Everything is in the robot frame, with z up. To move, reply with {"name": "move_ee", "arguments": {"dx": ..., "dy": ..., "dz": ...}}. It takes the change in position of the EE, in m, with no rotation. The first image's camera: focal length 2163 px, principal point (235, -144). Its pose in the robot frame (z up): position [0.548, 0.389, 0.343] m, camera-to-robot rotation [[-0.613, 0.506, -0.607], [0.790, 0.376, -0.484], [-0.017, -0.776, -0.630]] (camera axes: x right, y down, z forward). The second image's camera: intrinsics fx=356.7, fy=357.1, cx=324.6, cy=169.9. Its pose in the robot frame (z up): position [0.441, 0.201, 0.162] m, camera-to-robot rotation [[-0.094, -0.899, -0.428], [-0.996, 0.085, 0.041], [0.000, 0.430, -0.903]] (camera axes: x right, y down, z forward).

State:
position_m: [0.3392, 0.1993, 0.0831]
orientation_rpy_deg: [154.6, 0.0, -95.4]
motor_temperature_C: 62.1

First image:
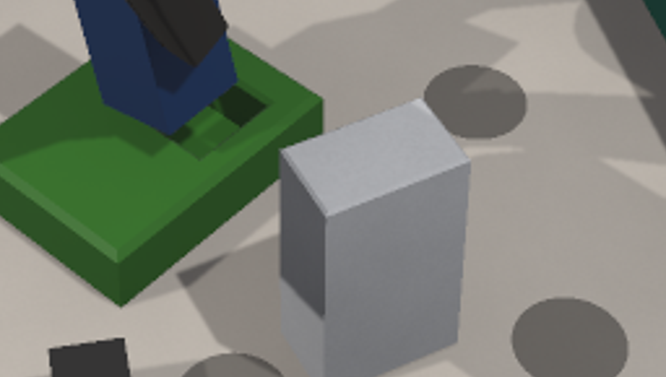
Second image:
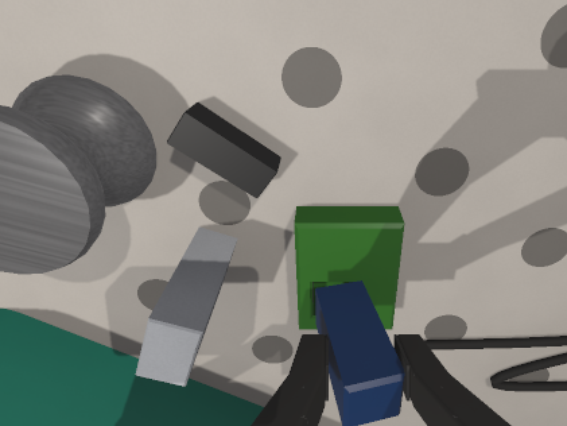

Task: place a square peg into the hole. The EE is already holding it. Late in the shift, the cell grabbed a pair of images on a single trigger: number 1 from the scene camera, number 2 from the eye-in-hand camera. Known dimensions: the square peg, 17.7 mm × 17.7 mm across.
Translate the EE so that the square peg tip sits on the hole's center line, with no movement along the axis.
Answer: {"name": "move_ee", "arguments": {"dx": -0.0059, "dy": 0.0014, "dz": 0.0000}}
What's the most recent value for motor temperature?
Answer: 62.1 C
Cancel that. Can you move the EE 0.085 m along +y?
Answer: {"name": "move_ee", "arguments": {"dx": 0.0000, "dy": 0.0850, "dz": 0.0000}}
